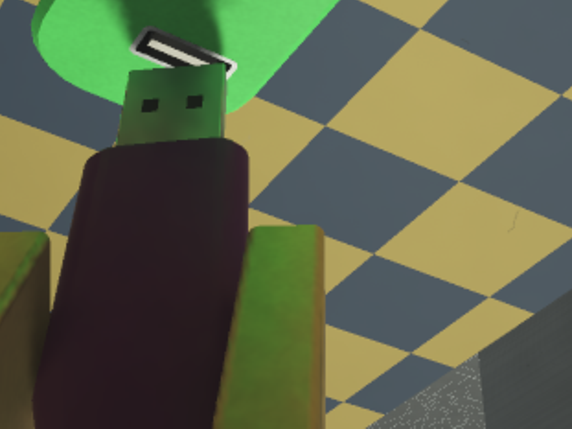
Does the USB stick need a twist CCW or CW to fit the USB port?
It needs a 32° twist CW.
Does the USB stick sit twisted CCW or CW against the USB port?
It sits twisted 32° CCW.
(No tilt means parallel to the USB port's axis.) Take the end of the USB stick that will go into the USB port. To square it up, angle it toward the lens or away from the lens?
Toward the lens
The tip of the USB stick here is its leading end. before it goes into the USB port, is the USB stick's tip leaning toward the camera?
no
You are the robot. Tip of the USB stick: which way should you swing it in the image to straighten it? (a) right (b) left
a
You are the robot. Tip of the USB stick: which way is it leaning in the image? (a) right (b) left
b
